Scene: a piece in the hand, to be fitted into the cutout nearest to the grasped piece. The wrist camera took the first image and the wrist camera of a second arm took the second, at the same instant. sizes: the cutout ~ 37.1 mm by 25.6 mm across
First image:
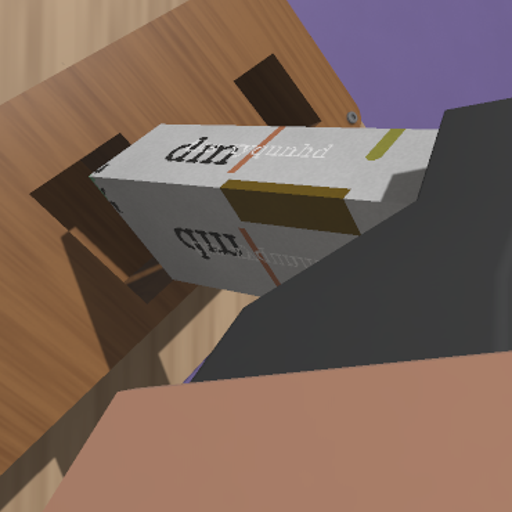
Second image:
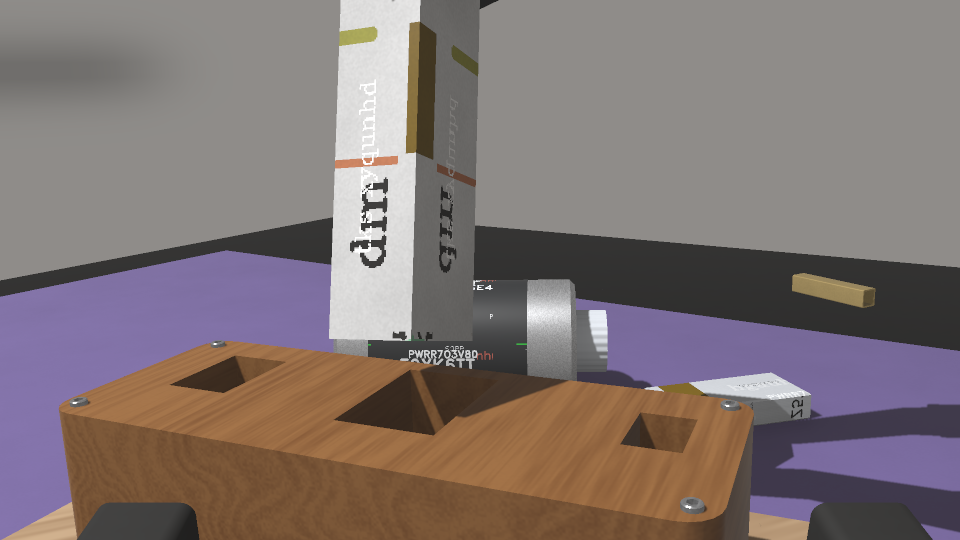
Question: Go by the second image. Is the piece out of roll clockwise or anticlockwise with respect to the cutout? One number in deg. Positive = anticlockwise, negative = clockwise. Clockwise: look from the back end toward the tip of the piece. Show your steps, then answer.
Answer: Across its tip, its midline runs from (366, 338) to (443, 340)
Matched to the cutout, that would run from (366, 338) to (443, 340)
So it's rolled about 0°
So: 0
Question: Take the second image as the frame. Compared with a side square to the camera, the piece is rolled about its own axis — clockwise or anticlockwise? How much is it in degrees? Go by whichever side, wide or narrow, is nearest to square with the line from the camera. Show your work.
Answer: Across its tip, its midline runs from (366, 338) to (443, 340)
Square to the camera, that would run from (360, 338) to (448, 340)
So it's rolled about 29° clockwise
So: Clockwise, 29 degrees
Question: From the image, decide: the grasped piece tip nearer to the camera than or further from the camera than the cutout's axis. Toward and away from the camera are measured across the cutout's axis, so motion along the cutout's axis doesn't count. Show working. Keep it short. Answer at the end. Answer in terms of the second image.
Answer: The second image: tip at (404, 339), cutout at (420, 398)
The first image: tip at (166, 203), cutout at (133, 218)
Let g be the gap along the axis, d the offset away from the second image's camera, and s the offset to the right in the second image
s ≈ -3.2 mm
In the second image it looks 14.2 mm out along the axis: 0.93 g + 0.35 d = 14.2
In the first image it looks 7.8 mm out along the axis: 0.34 g + 0.77 d - 0.54 s = 7.8
Solving: g = 14.8 mm, d = 1.4 mm
So: Further
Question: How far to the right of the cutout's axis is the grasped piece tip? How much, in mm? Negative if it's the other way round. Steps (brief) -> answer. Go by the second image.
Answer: Tip at (404, 339), cutout at (420, 398)
Gap along the axis ≈ 14.7 mm
Pushed straight in, it lands at (407, 397)
Its miss has a component of 13.4 px to the left
Scale that way ≈ 4.14 px/mm
Offset = 13.4 / 4.14 = 3.2 mm
So: -3.2
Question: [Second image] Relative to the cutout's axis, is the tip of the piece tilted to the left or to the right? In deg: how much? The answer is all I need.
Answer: Left, 4 degrees
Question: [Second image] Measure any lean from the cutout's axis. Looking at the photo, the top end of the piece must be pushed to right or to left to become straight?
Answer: left
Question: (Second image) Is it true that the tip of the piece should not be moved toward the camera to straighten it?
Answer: Yes
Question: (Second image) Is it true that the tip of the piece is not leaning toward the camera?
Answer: No
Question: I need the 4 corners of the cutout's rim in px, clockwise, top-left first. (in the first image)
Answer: (28, 193), (120, 132), (217, 239), (147, 304)
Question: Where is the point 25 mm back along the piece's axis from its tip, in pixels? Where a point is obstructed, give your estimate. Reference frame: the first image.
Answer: (237, 211)
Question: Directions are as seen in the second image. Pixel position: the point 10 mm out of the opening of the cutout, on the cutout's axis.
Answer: (418, 359)
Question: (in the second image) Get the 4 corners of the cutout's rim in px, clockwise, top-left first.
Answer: (333, 419), (410, 369), (498, 380), (433, 435)
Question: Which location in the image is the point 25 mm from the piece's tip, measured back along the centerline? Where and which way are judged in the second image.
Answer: (407, 236)
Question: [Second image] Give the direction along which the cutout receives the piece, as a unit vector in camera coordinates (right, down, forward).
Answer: [0.03, 0.98, 0.21]
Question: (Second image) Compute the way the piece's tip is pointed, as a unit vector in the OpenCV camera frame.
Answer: [-0.02, 1.00, -0.07]
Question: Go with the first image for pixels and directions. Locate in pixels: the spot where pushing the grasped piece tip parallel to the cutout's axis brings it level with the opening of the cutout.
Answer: (143, 209)
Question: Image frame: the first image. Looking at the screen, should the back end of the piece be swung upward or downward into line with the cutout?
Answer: upward
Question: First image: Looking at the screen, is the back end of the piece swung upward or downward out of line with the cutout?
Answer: downward
